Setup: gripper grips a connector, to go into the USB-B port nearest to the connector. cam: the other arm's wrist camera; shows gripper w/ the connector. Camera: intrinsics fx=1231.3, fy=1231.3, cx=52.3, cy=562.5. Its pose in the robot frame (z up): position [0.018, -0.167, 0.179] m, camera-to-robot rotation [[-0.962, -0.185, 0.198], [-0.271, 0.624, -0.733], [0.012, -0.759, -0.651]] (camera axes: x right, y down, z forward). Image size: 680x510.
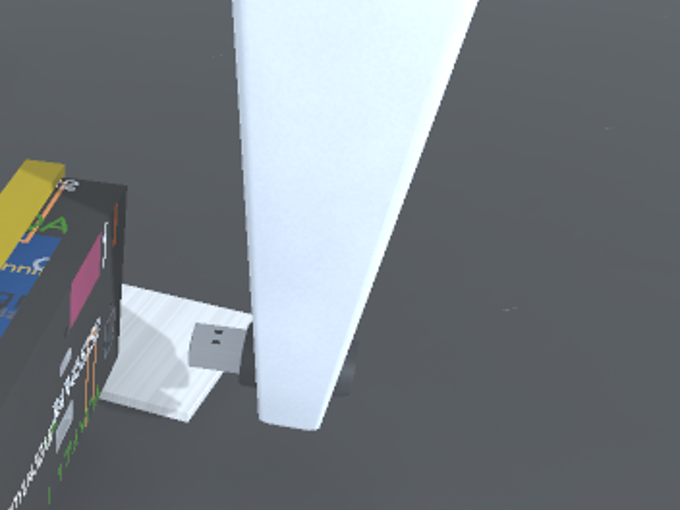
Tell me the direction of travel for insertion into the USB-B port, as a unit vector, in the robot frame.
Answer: [1.00, 0.00, 0.00]

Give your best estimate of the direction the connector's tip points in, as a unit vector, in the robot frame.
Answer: [1.00, 0.02, 0.00]

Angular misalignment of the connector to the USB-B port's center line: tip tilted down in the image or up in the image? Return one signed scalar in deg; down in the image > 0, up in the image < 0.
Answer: 1

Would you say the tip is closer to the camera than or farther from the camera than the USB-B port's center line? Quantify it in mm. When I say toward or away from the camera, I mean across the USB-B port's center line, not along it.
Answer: Can't tell exactly from this view: somewhere between 4 mm closer and 7 mm farther. A closer look or another angle would help.

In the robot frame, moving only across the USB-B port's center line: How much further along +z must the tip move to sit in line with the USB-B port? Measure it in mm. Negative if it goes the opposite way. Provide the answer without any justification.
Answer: 0

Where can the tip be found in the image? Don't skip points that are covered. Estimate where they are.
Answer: [191, 346]

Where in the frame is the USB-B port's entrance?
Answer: [109, 333]

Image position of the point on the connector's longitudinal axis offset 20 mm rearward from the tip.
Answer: [279, 358]

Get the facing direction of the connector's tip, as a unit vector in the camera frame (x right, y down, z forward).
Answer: [-0.97, -0.17, 0.18]

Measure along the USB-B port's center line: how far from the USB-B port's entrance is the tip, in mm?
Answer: 19 mm

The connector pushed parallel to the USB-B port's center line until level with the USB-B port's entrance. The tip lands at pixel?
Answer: [108, 333]

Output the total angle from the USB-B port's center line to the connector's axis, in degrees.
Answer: 1
